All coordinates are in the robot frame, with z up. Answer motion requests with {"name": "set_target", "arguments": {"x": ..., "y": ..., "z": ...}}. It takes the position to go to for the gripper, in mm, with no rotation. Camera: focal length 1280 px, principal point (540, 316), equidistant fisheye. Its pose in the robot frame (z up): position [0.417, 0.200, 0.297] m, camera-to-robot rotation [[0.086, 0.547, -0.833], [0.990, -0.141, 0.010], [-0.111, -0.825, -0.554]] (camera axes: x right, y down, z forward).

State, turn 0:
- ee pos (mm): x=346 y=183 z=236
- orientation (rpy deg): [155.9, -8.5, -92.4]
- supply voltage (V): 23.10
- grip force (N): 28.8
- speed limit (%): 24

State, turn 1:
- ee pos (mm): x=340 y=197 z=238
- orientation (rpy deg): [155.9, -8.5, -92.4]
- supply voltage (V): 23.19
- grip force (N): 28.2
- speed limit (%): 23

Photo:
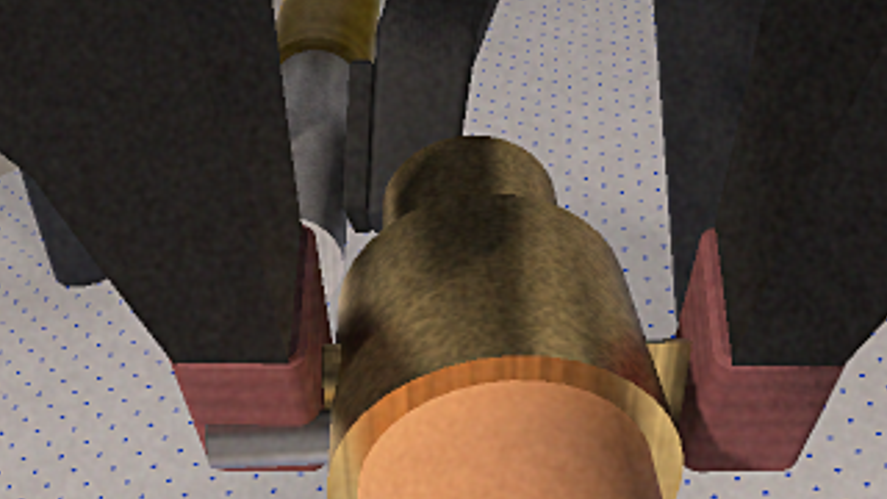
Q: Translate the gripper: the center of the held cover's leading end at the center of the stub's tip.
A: {"name": "set_target", "arguments": {"x": 336, "y": 180, "z": 233}}

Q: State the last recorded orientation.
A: [155.9, -8.5, -92.4]
